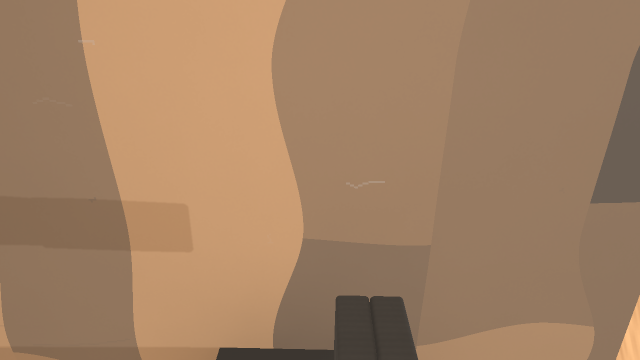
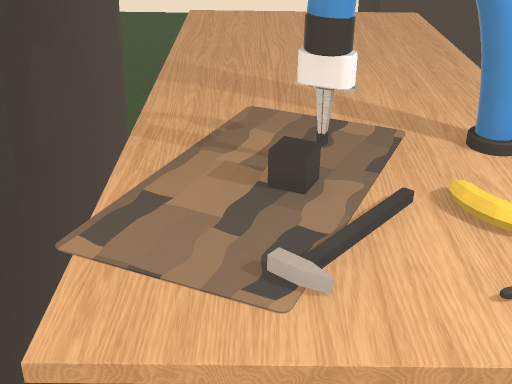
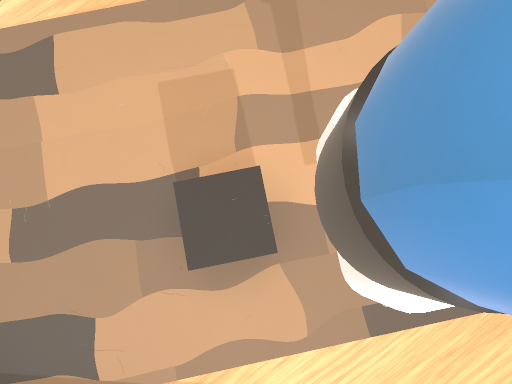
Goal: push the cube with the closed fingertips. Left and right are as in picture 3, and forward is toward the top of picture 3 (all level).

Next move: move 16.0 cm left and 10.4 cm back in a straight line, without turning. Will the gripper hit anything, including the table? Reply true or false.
true
